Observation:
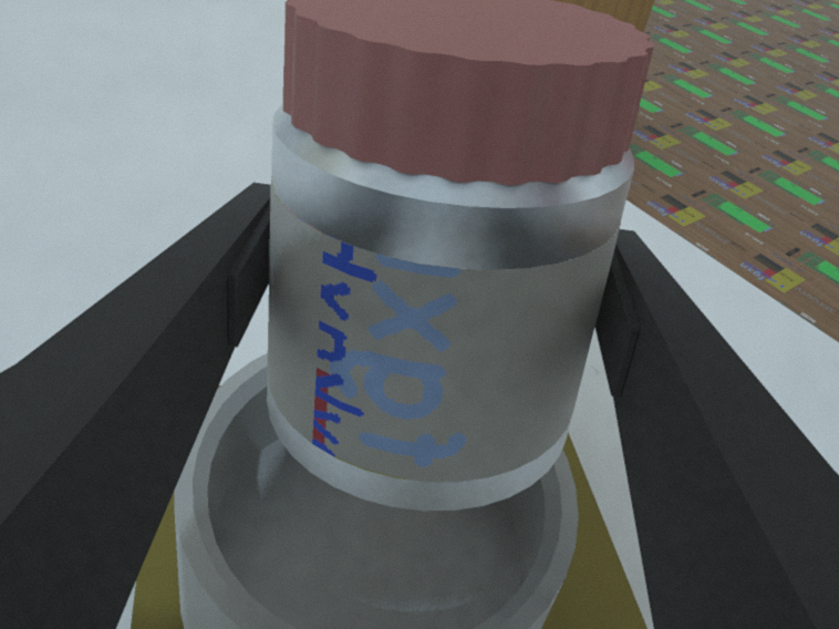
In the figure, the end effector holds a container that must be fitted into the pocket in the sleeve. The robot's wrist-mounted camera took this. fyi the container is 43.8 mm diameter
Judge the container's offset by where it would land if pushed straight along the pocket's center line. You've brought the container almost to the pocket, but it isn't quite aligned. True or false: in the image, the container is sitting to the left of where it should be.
False
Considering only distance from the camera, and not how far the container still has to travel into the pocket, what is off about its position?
It is too far from the camera
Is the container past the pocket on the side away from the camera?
Yes
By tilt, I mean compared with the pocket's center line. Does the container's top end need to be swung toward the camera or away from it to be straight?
The top end needs to be swung toward the camera.
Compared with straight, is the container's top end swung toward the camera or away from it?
The top end is swung away from the camera.
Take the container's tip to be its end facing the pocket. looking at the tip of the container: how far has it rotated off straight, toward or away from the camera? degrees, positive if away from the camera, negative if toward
-8°
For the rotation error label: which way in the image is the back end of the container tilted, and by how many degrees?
Left, 4°
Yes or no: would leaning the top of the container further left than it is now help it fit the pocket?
no
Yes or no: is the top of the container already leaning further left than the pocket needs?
yes
